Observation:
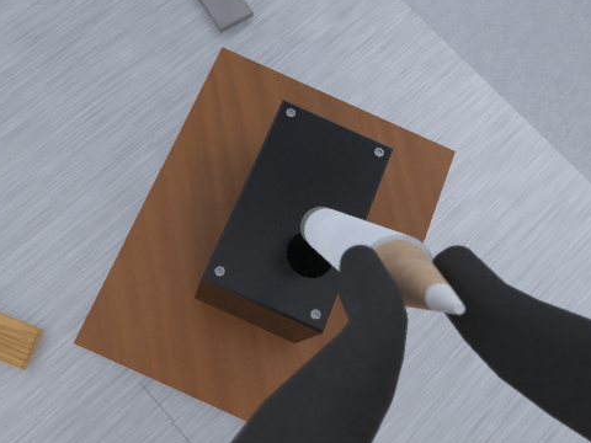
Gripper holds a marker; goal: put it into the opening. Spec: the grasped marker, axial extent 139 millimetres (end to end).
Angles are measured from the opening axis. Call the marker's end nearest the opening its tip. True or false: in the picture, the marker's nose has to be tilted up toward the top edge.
False
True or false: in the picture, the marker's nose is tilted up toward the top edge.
True
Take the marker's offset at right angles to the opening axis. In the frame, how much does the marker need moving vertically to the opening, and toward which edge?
7 mm, toward the bottom edge
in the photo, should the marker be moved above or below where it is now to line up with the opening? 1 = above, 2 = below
2
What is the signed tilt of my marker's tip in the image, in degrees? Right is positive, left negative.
6°
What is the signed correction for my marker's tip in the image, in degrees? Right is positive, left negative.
-6°
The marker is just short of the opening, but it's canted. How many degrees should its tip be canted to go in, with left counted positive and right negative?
+6°
